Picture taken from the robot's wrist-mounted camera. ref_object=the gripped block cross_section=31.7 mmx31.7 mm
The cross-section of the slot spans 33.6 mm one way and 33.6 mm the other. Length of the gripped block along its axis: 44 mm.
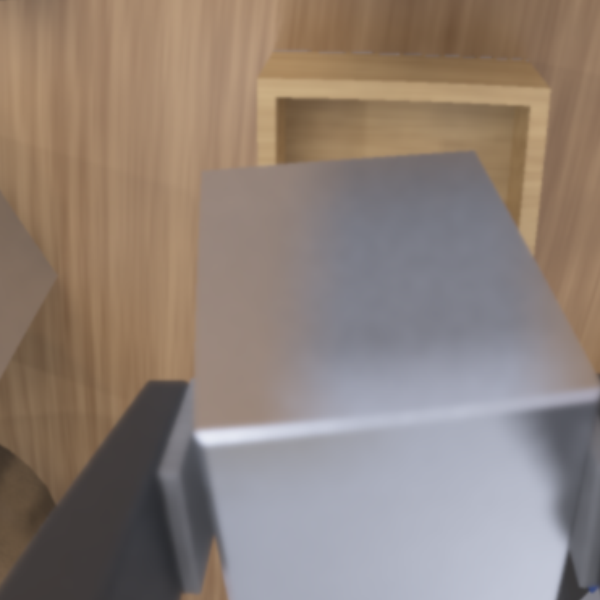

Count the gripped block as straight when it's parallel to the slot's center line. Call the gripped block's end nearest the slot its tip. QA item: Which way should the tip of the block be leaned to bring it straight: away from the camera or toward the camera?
The tip should be leaned 8° away from the camera.

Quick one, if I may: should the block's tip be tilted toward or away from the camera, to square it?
Away

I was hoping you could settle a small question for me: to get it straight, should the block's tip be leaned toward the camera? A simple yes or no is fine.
No

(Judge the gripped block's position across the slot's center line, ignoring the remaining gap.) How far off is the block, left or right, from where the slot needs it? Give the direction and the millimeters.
7.2 mm left

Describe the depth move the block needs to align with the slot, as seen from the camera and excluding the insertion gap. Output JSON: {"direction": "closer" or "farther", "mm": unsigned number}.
{"direction": "closer", "mm": 1.7}

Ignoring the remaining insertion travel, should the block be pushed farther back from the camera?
No.

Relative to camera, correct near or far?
Near

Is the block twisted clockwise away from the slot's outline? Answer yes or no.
No

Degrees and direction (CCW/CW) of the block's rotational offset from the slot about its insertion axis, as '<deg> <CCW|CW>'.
3 CCW

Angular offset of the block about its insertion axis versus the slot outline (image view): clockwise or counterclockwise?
counterclockwise

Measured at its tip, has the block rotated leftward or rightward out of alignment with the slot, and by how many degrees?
Leftward, 9°

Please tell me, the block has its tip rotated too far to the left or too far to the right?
Too far to the left.
